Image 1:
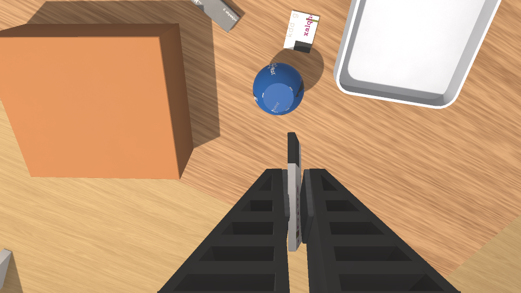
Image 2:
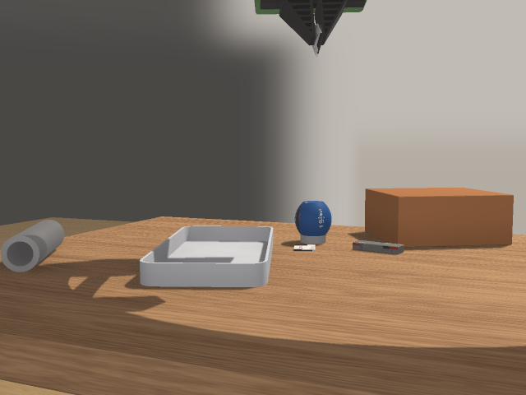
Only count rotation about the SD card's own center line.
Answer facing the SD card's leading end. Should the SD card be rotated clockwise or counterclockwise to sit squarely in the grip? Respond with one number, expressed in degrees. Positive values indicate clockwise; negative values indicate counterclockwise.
-10
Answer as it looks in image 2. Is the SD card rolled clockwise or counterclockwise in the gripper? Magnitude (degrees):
Clockwise, 10°
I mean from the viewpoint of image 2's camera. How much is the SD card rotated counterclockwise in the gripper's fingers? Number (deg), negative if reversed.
-10
